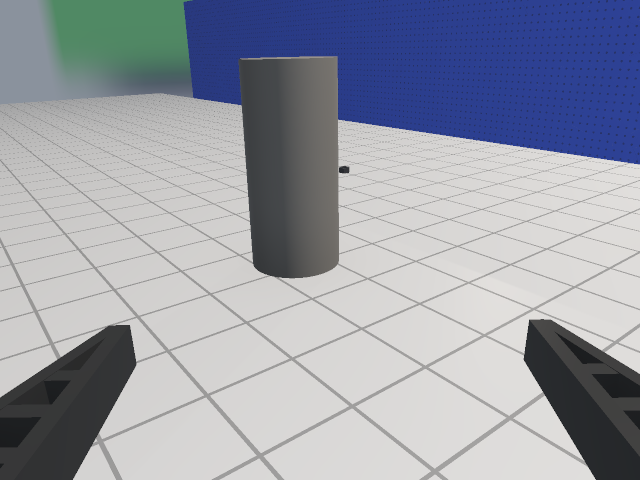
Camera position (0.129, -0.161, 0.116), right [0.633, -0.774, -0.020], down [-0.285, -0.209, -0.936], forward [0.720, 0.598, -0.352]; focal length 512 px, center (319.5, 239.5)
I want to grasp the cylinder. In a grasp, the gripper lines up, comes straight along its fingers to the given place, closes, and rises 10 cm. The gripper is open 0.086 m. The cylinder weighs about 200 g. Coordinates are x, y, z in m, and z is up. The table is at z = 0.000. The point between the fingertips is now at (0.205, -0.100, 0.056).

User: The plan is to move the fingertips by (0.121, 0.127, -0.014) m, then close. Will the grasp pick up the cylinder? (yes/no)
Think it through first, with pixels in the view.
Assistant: Open fingertips: (206, 194) and (363, 191)
Their height above the table: 0.042 m
Way in: clear.
The fingers overlap it by 0.020 m from their tips.
Width at the pads: 0.048 m
Once gripped, the pads press on it about 10° from head-on.
Weight: about 200 g
Center of mass: (292, 166)
The pads can hold that.
Answer: yes

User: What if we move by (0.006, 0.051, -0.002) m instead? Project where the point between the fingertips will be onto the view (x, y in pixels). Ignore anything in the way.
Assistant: (203, 281)

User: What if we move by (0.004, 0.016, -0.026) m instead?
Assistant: (291, 401)
